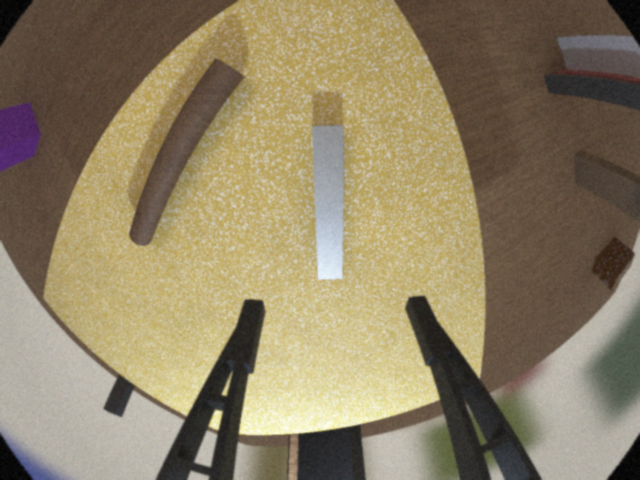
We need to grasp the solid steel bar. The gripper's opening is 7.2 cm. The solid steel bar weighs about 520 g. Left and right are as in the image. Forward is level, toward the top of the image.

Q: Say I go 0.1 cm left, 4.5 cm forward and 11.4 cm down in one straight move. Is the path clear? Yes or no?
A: Yes
